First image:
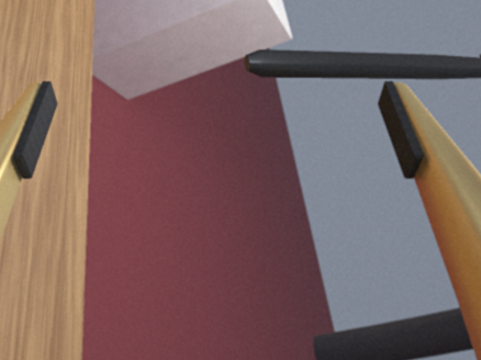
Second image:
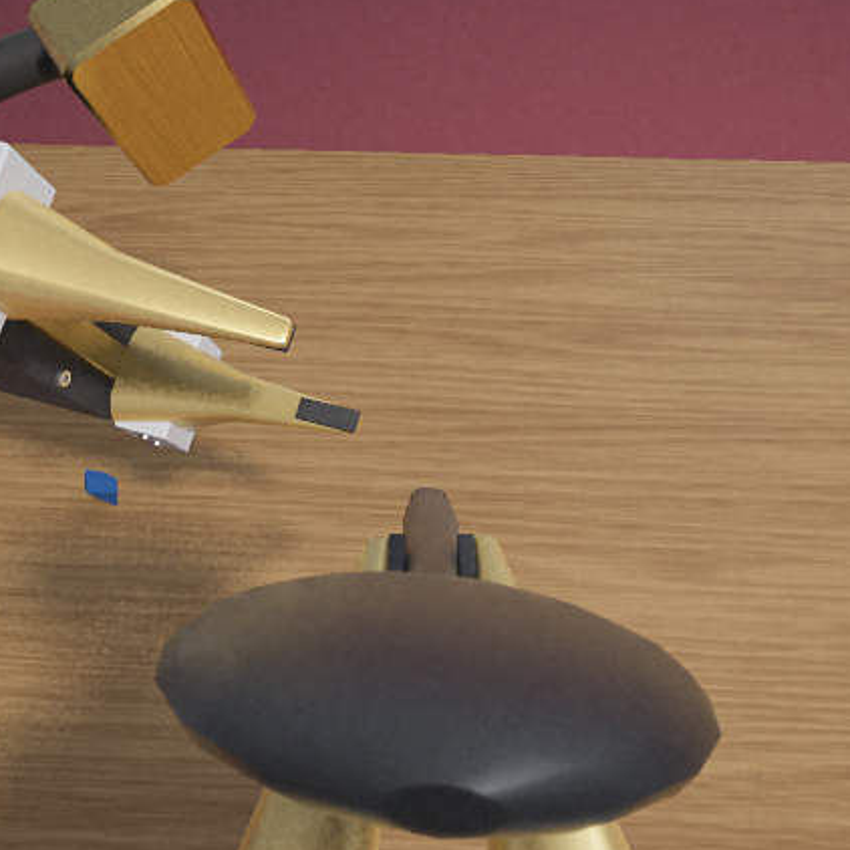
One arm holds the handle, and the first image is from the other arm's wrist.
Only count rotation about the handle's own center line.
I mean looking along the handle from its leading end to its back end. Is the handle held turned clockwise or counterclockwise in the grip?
Counterclockwise
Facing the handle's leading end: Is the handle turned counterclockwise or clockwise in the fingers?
Counterclockwise
